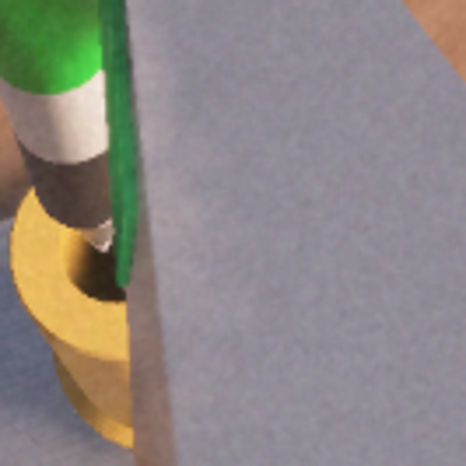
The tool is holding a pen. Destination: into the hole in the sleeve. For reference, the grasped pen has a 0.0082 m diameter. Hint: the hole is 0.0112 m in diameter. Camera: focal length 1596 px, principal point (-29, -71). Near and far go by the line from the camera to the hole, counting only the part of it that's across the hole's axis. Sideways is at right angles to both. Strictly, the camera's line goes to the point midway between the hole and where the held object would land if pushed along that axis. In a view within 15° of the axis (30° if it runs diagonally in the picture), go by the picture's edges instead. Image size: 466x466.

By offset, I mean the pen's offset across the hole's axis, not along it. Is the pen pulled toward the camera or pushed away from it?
pulled

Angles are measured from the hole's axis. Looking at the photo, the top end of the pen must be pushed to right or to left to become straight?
left

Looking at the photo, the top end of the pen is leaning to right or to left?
right

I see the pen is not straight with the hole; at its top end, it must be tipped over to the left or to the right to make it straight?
It must be tipped to the left.
